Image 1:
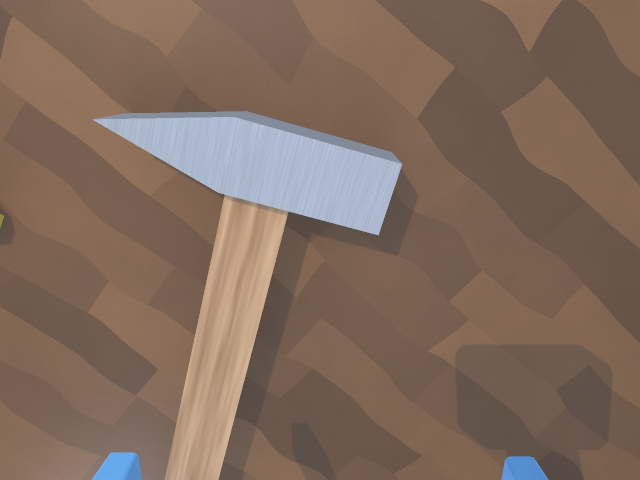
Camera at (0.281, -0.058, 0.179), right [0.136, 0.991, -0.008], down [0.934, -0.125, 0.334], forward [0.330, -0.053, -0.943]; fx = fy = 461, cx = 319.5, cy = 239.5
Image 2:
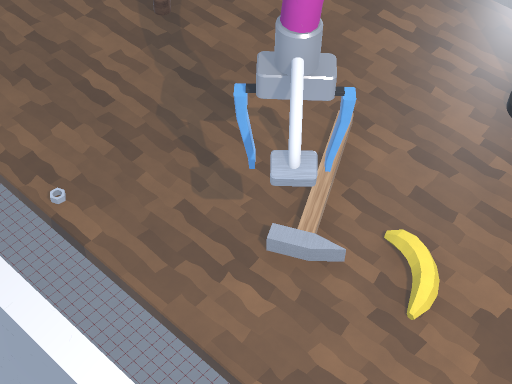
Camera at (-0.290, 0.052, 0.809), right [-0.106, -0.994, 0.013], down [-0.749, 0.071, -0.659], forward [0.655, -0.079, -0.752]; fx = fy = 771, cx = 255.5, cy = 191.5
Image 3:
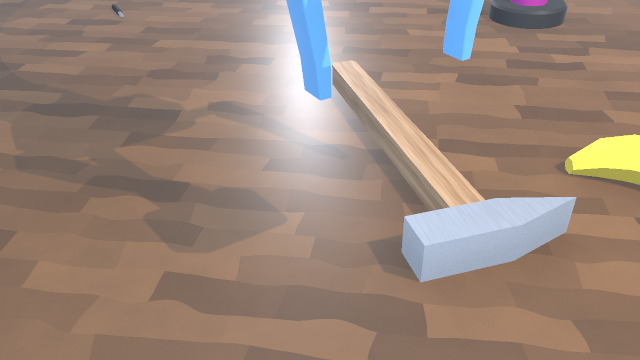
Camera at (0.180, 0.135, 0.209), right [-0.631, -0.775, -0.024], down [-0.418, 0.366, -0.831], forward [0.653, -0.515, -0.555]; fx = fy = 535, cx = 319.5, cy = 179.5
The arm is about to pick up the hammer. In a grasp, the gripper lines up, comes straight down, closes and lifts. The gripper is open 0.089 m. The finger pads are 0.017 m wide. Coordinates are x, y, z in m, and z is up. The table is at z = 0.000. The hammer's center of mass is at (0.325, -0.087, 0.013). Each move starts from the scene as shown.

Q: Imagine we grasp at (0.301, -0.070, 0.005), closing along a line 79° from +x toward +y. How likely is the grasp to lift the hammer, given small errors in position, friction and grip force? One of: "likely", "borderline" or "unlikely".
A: unlikely

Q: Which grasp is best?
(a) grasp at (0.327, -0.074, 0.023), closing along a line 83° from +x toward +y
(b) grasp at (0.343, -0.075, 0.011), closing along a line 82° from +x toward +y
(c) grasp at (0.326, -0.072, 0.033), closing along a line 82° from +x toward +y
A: (b)

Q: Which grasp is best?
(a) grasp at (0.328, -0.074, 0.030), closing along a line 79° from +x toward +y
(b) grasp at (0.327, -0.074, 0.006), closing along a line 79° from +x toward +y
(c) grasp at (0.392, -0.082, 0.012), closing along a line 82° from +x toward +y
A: (b)
